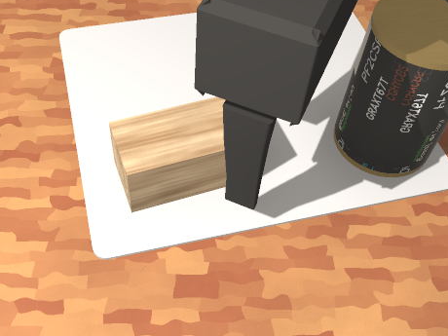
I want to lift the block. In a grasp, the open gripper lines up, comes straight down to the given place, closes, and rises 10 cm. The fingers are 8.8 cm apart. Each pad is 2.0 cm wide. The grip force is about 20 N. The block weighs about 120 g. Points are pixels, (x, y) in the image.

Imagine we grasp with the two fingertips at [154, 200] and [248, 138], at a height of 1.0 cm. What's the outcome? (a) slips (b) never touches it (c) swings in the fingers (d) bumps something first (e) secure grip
d
